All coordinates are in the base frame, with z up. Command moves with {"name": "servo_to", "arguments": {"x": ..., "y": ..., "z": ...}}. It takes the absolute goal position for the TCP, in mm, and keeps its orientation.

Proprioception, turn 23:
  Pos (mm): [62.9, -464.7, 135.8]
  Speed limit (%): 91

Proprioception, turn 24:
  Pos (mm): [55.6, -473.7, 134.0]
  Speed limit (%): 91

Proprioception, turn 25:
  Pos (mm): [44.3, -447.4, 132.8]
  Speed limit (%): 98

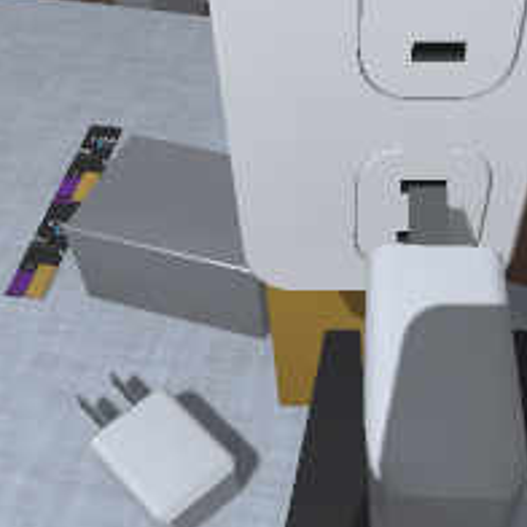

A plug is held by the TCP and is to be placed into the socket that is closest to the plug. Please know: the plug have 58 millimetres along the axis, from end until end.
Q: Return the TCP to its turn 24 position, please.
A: {"name": "servo_to", "arguments": {"x": 55.6, "y": -473.7, "z": 134.0}}
